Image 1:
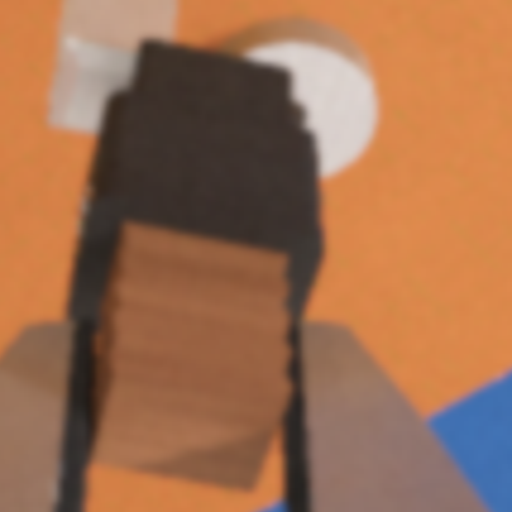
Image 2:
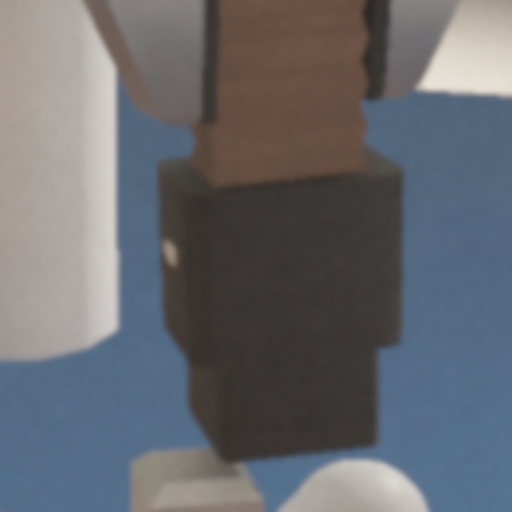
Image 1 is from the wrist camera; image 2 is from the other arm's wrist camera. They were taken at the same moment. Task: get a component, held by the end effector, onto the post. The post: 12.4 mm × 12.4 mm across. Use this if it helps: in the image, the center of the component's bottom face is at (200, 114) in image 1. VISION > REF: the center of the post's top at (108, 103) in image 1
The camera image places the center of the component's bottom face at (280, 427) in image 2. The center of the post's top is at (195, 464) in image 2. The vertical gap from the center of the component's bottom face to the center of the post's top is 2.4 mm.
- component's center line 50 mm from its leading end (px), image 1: (186, 432)
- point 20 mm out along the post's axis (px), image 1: (98, 214)
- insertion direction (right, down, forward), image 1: [0.00, -0.55, 0.83]
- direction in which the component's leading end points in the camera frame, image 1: [0.02, -0.52, 0.85]
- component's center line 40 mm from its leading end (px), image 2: (274, 72)
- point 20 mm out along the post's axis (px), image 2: (196, 294)
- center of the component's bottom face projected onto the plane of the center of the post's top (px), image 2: (279, 447)
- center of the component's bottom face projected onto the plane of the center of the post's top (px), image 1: (201, 102)

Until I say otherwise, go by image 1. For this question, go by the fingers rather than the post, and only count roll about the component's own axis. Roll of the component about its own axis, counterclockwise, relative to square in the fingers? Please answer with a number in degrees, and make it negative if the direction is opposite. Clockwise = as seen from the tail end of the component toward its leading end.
-13

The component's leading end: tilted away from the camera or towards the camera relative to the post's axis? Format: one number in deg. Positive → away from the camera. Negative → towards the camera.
+2

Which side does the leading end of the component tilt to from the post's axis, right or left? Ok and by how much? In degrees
right, 1°

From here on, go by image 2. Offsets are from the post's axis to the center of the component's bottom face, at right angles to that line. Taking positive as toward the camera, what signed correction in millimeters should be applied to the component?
+5.0 mm

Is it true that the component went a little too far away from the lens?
Yes

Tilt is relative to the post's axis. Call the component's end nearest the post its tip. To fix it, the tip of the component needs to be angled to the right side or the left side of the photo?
It needs to be angled to the left side.

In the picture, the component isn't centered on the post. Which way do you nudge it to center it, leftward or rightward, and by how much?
Leftward, 9.3 mm

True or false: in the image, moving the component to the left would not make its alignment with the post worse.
True
